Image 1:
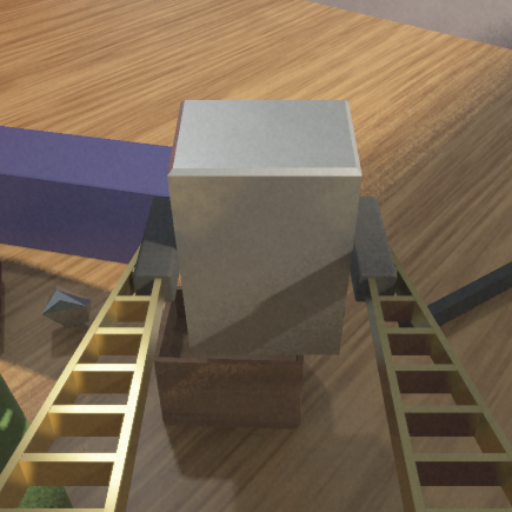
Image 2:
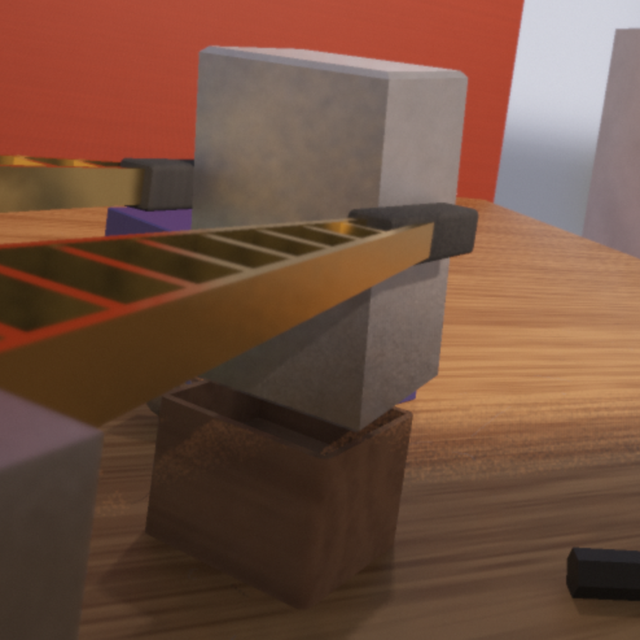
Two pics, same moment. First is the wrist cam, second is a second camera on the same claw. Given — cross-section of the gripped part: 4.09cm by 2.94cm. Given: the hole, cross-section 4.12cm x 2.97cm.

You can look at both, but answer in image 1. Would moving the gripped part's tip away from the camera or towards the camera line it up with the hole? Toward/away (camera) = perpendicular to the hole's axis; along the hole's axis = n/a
away
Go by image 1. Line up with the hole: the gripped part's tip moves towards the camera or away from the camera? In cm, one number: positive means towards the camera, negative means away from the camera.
-0.82
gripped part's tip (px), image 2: (315,378)
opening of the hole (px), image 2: (291,404)
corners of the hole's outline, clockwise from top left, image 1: (174,289), (297,292), (297,361), (158,357)
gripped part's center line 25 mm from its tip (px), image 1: (264,256)
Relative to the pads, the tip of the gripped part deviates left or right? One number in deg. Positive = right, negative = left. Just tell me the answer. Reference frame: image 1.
0
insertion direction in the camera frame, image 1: [0.00, 0.80, 0.59]
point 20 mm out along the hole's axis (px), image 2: (303,315)
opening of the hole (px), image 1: (232,323)
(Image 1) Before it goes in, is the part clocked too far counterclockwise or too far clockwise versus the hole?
counterclockwise
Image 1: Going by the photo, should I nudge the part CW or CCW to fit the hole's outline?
Nudge it 2° CW.
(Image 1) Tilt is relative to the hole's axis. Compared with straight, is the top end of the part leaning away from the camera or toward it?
Toward
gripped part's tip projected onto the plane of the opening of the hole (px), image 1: (265,341)
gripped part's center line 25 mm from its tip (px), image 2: (323,260)
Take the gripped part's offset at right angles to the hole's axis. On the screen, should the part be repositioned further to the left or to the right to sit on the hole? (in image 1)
It should be repositioned further to the left.
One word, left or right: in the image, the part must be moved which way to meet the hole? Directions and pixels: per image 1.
left
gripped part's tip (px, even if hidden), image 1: (265,316)
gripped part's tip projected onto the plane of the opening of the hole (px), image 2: (308,428)
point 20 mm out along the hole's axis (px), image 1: (229,274)
